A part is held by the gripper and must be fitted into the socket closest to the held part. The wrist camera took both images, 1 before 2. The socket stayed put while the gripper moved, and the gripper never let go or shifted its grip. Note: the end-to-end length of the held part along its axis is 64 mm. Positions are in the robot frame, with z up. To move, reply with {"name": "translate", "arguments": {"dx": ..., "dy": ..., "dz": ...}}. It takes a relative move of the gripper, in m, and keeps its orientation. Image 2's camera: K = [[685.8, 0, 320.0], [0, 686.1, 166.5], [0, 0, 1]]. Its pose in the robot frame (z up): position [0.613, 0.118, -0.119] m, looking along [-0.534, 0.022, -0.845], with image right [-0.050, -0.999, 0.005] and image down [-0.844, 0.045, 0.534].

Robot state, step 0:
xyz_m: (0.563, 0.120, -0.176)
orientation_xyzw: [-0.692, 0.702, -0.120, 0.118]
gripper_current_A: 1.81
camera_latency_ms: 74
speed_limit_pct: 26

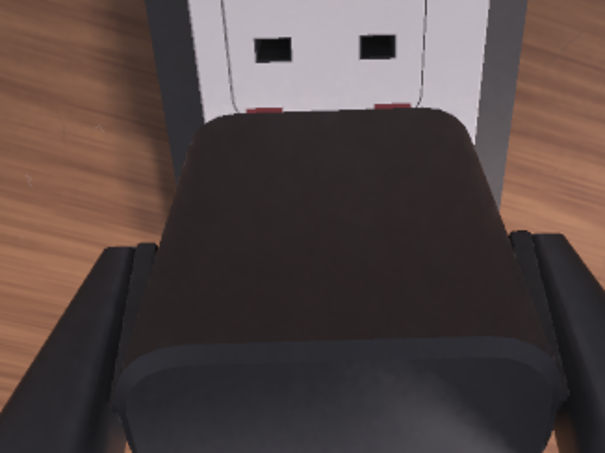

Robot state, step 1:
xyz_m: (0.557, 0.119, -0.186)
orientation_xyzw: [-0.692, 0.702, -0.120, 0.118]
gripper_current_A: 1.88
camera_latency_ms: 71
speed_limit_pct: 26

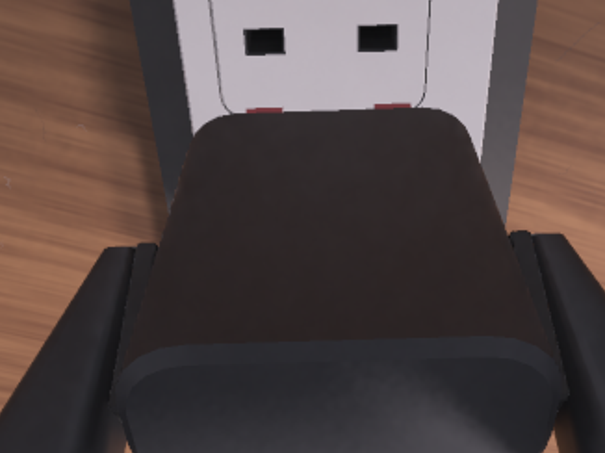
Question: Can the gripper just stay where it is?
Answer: {"name": "translate", "arguments": {"dx": 0.000, "dy": 0.000, "dz": 0.000}}
